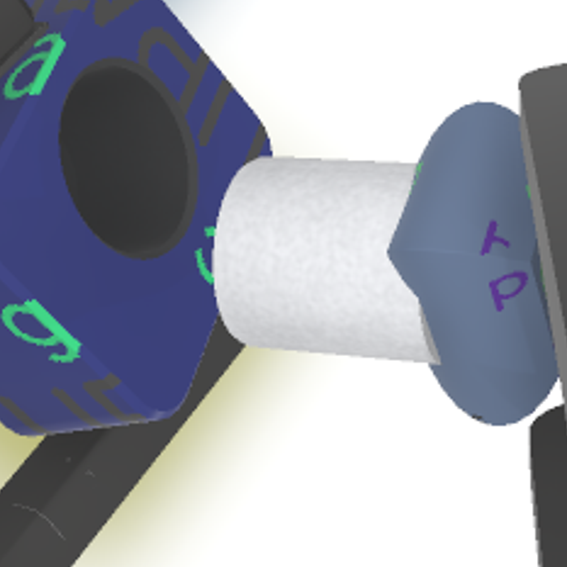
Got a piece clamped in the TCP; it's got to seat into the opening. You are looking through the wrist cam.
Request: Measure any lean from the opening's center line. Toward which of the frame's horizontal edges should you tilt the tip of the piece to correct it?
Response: Toward the bottom edge

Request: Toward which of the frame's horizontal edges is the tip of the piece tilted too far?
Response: Toward the top edge

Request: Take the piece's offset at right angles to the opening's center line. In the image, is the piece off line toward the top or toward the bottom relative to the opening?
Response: Toward the bottom

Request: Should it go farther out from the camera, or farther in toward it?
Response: Farther out from the camera, 5.4 mm.

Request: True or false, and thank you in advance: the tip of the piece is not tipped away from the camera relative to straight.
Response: True

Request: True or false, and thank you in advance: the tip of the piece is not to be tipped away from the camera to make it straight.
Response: False
